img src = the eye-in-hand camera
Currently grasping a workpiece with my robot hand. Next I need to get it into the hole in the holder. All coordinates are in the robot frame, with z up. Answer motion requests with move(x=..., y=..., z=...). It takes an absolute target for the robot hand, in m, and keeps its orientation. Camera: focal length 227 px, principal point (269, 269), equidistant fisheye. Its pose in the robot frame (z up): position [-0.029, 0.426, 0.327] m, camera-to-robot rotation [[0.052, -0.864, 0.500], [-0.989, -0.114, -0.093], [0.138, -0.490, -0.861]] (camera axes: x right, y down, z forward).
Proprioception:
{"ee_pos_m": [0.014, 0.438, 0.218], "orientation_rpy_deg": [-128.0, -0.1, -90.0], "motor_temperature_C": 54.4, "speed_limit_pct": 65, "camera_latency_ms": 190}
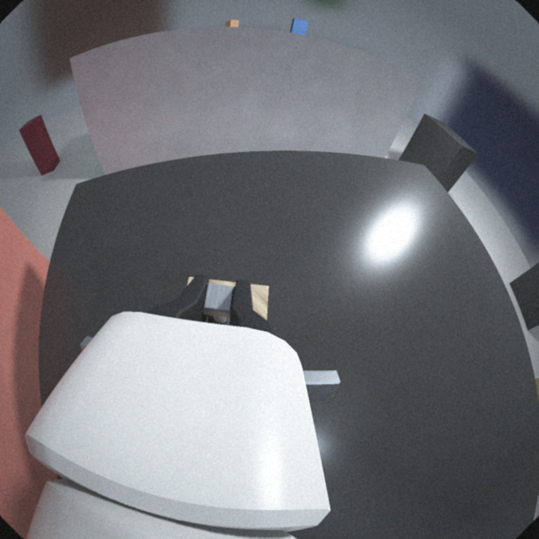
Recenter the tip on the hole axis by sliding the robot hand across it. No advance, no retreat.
move(x=0.014, y=0.438, z=0.218)
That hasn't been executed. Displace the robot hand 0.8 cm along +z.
move(x=0.014, y=0.438, z=0.226)
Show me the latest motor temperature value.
54.4 C
